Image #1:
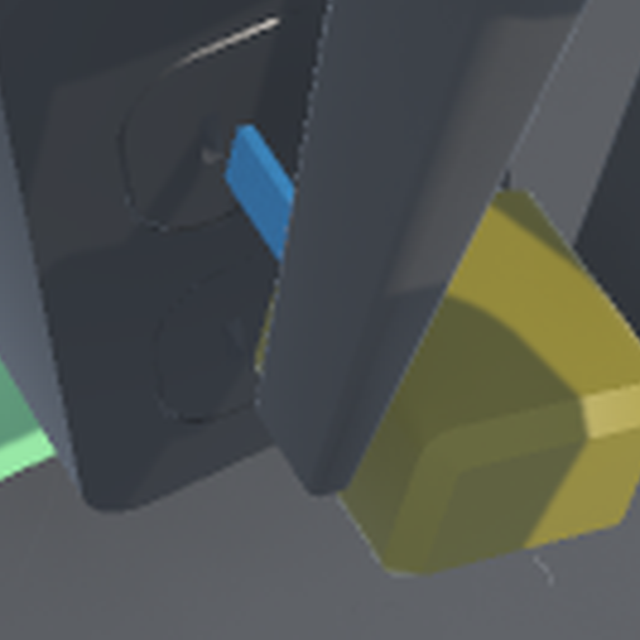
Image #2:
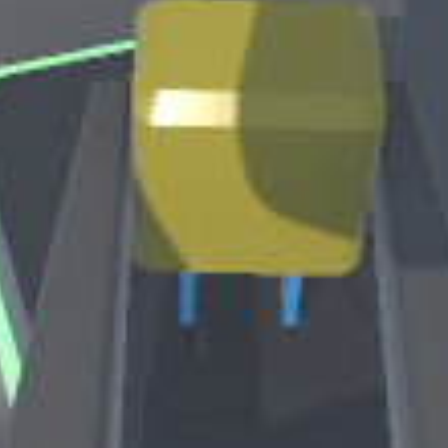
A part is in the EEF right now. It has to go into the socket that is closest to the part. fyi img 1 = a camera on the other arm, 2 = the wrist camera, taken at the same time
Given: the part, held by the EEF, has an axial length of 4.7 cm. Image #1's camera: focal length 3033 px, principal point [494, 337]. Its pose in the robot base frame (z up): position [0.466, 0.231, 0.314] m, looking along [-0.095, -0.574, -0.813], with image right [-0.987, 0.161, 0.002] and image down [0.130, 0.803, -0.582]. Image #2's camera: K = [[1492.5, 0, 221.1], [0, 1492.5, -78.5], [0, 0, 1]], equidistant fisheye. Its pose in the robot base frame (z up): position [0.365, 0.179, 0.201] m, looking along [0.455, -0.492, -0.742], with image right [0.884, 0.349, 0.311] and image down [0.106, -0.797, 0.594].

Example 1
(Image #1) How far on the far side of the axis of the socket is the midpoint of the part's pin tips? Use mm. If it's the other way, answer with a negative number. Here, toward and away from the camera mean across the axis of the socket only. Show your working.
Image #1: tip at [296, 138], socket at [271, 112]
Image #2: tip at [237, 306], socket at [243, 325]
Let g be the gap along the axis, d the offset away from image #1's camera, and s the offset to the right in image #1
s ≈ 0.5 mm
In image #1 it looks 3.4 mm out along the axis: 0.81 g + 0.59 d = 3.4
In image #2 it looks -0.8 mm across the axis (right is positive): -0.63 d - 0.78 s = -0.8
Solving: g = 3.7 mm, d = 0.7 mm
Final answer: 0.7
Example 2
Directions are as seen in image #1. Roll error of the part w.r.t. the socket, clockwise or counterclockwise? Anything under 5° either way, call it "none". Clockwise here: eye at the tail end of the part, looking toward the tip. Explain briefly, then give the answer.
Across its tip, its midline runs from [229, 150] to [361, 127]
Matched to the socket, that would run from [228, 167] to [363, 110]
So it's rolled about 18° clockwise
Final answer: Clockwise
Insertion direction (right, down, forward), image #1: [-0.50, -0.70, 0.50]
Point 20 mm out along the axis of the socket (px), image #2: [246, 226]
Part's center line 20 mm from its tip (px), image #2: [246, 208]
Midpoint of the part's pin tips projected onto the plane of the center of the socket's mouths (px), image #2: [236, 324]
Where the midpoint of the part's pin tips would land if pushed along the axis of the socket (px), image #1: [277, 112]
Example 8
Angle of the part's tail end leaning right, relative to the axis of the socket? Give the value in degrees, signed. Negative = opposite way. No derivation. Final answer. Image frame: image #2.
2
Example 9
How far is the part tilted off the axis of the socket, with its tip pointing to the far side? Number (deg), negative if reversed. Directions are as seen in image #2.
2
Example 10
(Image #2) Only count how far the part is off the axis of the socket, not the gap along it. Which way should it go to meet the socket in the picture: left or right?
Right
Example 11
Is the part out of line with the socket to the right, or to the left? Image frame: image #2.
left
